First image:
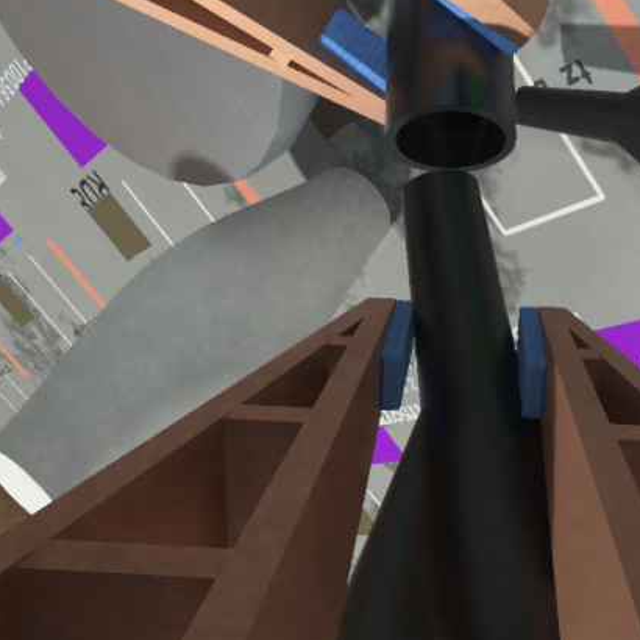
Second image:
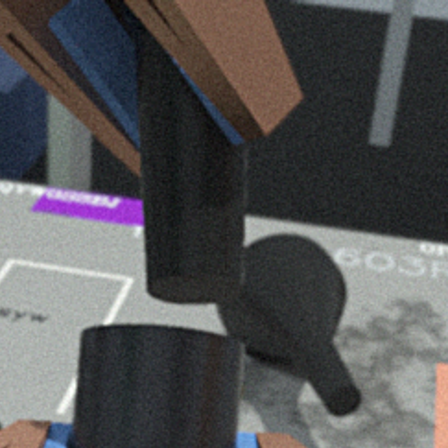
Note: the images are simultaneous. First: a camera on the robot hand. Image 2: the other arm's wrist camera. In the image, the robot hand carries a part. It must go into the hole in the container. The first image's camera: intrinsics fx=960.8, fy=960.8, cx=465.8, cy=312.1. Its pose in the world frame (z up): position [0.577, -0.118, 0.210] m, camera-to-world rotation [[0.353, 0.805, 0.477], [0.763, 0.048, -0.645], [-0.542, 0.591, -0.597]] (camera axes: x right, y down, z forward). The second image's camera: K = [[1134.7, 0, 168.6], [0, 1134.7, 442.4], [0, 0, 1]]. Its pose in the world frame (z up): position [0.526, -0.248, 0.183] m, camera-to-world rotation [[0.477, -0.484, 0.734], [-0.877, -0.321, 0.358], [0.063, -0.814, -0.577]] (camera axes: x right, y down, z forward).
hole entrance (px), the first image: [450, 141]
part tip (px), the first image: [439, 189]
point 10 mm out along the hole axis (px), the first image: [451, 210]
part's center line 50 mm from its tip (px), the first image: [501, 579]
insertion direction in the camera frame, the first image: [-0.01, -0.94, 0.35]
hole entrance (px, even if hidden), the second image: [162, 341]
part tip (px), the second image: [194, 289]
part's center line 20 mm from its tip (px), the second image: [192, 114]
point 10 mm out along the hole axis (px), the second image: [170, 247]
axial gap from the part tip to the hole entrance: 5.7 mm
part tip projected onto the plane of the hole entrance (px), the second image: [190, 343]
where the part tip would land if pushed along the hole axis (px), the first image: [439, 151]
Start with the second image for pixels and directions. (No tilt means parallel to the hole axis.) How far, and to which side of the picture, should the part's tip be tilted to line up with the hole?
5° to the left
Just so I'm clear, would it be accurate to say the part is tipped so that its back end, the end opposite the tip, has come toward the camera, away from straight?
No
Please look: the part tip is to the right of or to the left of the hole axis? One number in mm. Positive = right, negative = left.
2.9
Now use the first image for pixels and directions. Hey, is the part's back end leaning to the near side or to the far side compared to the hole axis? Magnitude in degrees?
near side, 1°
